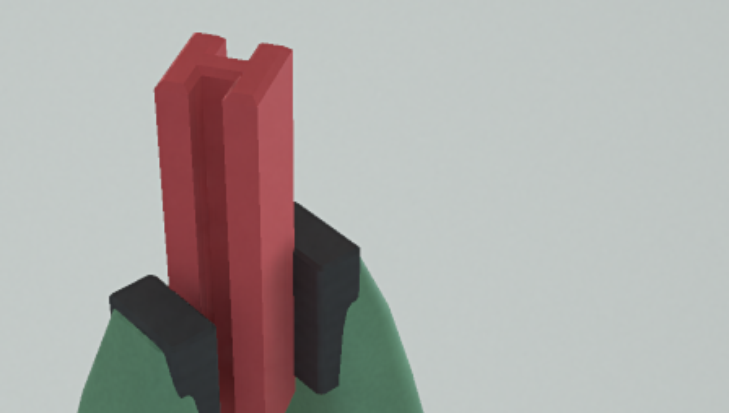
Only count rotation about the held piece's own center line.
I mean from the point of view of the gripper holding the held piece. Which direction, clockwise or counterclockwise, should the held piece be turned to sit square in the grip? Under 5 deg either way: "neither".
Counterclockwise
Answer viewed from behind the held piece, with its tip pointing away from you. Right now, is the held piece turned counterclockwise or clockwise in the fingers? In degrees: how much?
Clockwise, 32 deg
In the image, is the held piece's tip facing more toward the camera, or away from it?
Toward
